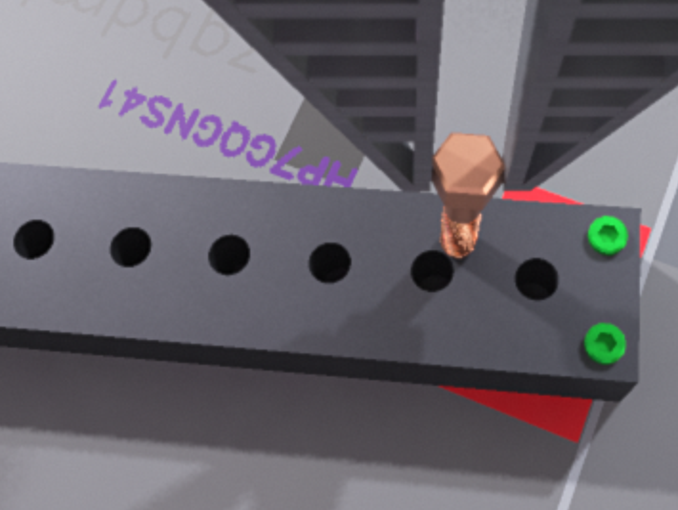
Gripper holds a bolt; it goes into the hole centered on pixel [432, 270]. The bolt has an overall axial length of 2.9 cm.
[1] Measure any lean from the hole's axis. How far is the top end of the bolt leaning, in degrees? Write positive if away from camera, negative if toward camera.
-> +5°
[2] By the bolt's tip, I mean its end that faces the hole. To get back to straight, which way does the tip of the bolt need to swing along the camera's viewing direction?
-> Away from the camera
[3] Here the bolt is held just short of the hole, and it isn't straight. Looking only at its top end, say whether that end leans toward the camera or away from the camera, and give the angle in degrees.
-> Away from the camera, 5°
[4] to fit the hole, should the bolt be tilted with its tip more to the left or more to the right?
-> right
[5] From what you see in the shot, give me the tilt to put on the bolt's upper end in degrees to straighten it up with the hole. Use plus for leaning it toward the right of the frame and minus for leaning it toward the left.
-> -4°
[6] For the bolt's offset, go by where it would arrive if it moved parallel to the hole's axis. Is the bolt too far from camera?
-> Yes
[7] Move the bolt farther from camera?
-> No
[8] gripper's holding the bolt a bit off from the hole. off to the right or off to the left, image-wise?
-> to the right
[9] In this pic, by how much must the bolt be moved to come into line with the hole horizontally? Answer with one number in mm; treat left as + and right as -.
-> +4.7 mm
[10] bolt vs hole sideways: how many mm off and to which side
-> 4.7 mm, right
